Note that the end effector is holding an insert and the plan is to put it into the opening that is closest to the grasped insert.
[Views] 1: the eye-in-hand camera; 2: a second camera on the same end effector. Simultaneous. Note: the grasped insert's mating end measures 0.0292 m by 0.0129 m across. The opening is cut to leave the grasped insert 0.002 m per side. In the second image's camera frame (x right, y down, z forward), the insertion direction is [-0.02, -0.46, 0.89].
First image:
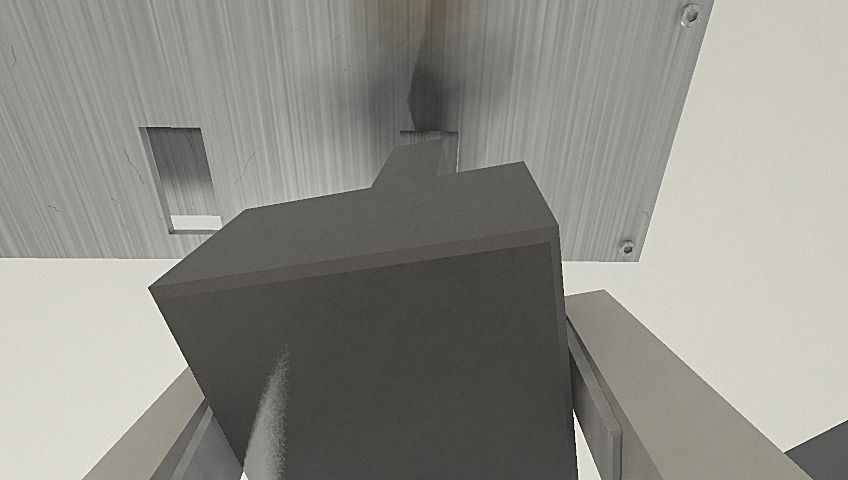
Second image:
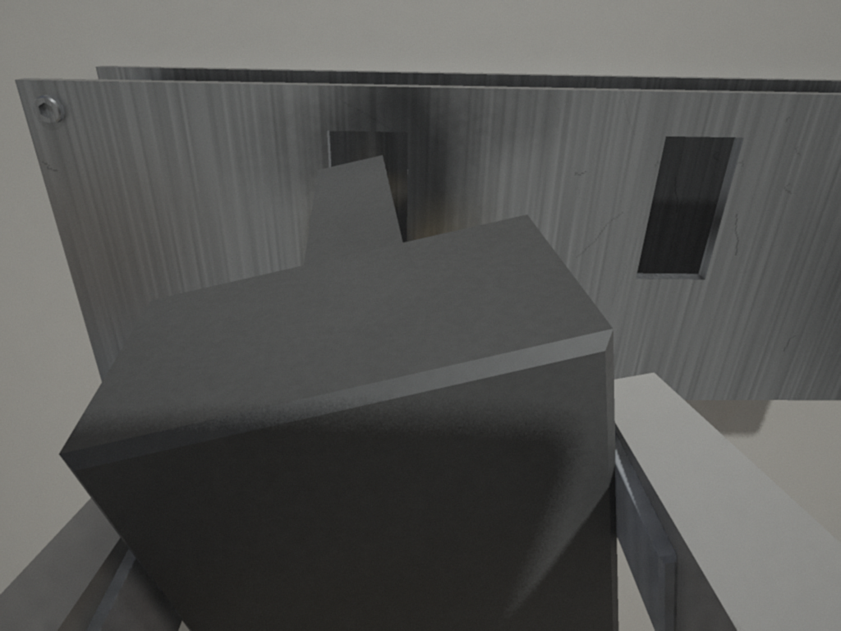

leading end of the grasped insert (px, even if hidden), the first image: (428, 194)
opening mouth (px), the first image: (428, 186)
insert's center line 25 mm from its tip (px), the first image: (422, 230)
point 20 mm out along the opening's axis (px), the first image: (430, 214)
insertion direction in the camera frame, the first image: [-0.02, -0.47, 0.88]
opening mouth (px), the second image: (369, 208)
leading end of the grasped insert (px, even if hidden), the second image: (367, 229)
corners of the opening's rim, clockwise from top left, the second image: (327, 130), (407, 132), (406, 276), (335, 276)
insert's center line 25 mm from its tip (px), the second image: (372, 285)
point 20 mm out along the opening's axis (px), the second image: (363, 239)
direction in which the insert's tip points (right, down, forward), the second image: [-0.11, -0.51, 0.85]
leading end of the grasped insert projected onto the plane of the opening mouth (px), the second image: (370, 214)
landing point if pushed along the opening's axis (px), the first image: (427, 182)

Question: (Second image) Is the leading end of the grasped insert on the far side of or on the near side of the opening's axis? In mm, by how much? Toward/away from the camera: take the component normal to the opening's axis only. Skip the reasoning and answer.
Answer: far side, 1.4 mm

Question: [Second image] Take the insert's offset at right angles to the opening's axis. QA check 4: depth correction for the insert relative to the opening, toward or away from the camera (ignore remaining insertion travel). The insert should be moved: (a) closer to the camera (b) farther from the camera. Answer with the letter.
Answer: a

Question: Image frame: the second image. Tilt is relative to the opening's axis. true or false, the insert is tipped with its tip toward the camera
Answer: true

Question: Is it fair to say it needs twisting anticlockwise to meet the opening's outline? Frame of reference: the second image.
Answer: No

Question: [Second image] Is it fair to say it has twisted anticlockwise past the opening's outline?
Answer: Yes

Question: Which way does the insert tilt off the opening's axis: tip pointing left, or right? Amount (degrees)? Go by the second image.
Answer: left, 6°

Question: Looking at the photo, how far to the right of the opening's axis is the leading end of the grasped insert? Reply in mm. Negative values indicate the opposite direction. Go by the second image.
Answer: 0.5

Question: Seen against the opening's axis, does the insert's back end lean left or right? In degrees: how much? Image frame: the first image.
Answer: left, 5°

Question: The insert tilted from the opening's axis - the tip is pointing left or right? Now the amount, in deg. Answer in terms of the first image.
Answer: right, 5°
